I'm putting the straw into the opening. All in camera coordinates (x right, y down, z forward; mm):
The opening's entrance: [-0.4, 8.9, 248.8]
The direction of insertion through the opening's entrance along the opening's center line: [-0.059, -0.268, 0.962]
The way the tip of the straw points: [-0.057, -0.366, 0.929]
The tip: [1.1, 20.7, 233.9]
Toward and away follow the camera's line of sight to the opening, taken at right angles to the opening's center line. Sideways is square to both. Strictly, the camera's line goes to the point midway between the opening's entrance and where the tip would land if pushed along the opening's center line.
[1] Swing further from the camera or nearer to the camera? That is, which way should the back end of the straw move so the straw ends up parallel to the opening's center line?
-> nearer

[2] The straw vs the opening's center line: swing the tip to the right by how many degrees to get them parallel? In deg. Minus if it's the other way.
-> -1

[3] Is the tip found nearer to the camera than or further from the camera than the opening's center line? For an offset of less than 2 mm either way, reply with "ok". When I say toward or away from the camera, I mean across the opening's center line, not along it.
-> further
